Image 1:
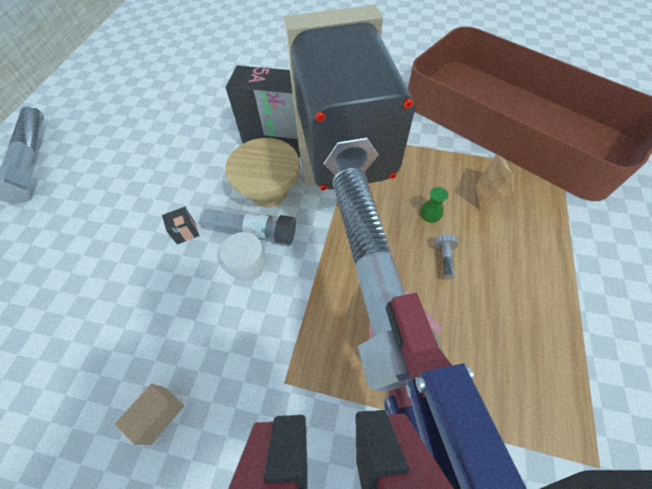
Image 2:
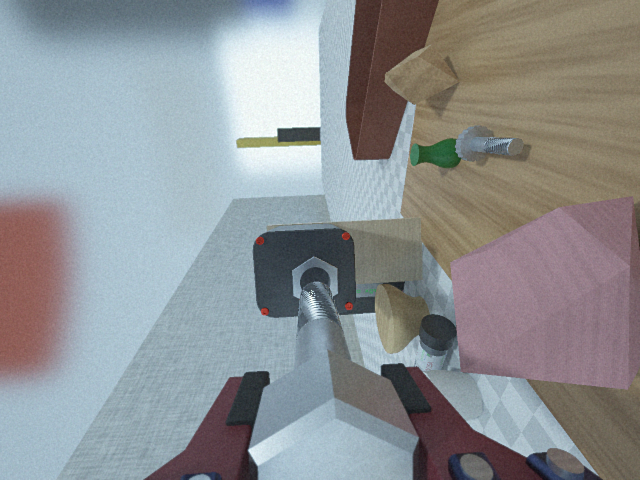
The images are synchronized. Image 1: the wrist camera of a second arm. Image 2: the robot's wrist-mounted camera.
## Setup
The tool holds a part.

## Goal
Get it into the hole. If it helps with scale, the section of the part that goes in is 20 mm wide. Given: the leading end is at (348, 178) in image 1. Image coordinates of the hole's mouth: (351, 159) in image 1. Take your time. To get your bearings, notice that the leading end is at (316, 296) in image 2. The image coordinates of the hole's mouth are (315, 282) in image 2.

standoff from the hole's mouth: 14.4 mm
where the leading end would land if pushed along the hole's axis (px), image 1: (343, 160)
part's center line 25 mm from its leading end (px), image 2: (317, 312)
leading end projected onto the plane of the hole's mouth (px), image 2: (315, 289)
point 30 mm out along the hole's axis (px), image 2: (317, 296)
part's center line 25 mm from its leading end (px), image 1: (359, 212)

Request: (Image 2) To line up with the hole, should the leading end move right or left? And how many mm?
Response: 0.6 mm right
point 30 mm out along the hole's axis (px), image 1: (363, 198)

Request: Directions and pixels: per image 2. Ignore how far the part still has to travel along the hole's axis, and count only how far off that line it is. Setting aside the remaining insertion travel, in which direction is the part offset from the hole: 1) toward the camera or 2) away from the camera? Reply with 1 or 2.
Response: 2

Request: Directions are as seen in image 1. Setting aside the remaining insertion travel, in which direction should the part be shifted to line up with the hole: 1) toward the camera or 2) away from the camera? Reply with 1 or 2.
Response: 2

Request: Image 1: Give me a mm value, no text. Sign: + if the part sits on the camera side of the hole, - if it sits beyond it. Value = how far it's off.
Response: 1.6
